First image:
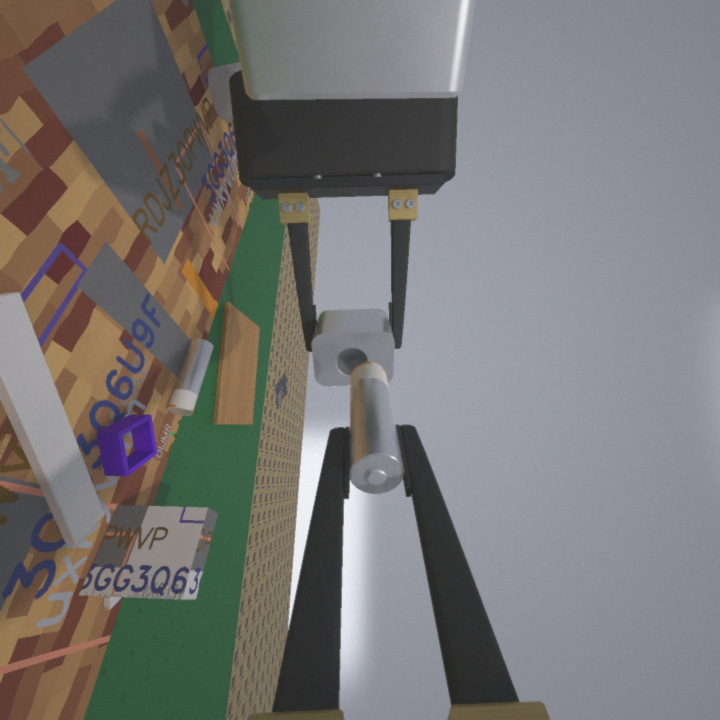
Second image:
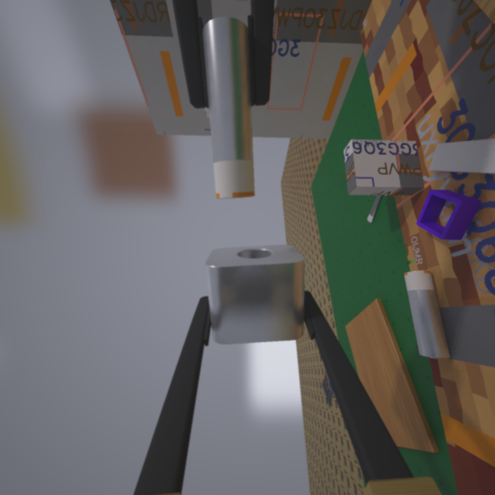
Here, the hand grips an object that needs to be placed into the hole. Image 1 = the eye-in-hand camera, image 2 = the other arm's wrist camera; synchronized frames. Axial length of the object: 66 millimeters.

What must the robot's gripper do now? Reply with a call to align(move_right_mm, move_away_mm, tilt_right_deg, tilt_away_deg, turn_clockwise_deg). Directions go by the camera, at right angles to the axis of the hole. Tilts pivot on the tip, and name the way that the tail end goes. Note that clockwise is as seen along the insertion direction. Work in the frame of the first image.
align(-8.5, 7.0, 0, 1, 0)
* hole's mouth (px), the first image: (352, 362)
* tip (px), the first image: (368, 377)
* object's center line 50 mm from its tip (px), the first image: (374, 444)
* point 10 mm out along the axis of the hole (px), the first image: (352, 370)
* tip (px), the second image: (235, 197)
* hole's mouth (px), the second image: (255, 253)
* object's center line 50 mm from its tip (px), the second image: (228, 75)
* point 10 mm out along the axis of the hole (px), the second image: (254, 234)
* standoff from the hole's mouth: 29.9 mm
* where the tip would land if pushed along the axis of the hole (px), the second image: (239, 257)
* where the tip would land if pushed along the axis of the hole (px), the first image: (366, 351)
